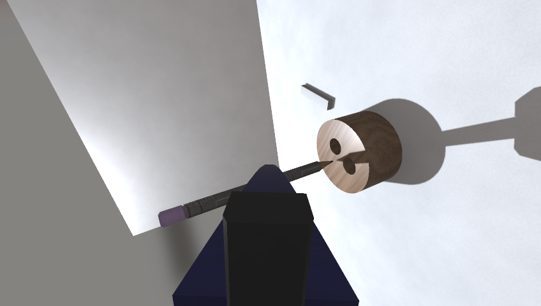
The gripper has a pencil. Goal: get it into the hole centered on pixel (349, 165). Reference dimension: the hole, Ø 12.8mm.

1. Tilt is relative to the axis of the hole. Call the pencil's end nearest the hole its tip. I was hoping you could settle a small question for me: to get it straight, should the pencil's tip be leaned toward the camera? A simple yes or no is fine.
Yes

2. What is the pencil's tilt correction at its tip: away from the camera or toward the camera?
The tip needs 11.2° toward the camera.

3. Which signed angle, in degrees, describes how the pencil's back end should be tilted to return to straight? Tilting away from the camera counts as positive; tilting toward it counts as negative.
+11.2°

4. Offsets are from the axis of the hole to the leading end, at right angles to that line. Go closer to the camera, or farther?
Closer.

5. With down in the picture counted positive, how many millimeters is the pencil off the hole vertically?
-7.2 mm

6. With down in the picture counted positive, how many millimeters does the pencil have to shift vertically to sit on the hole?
7.2 mm
